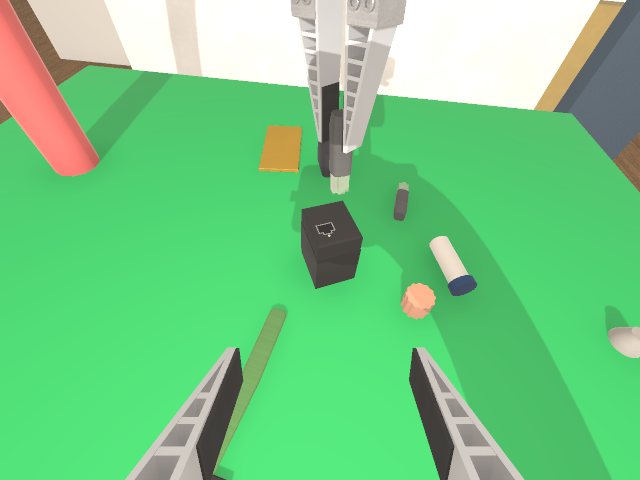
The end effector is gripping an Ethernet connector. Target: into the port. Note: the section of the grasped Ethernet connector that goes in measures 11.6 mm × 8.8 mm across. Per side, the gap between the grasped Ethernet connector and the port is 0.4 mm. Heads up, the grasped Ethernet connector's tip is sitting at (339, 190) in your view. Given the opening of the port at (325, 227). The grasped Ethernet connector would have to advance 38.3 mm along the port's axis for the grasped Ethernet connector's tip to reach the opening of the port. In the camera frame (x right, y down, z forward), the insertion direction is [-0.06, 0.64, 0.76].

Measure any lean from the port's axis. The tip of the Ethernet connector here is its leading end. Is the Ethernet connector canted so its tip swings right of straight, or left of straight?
Right
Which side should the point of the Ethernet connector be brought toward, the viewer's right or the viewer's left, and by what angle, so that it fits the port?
The viewer's left, 3°
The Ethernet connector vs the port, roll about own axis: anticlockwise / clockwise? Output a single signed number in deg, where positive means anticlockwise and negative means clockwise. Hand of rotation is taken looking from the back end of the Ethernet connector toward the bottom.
-5
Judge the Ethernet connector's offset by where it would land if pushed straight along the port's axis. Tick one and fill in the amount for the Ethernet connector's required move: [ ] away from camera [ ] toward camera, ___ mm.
Toward camera, 3.7 mm
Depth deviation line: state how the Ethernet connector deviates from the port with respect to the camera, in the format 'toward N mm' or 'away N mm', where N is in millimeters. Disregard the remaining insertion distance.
away 3.7 mm
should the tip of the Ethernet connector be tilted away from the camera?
yes
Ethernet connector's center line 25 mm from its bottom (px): (340, 158)
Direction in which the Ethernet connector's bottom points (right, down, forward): [-0.01, 0.75, 0.67]
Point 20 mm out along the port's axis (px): (326, 210)
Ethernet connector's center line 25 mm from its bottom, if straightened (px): (342, 161)
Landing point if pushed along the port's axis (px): (335, 225)
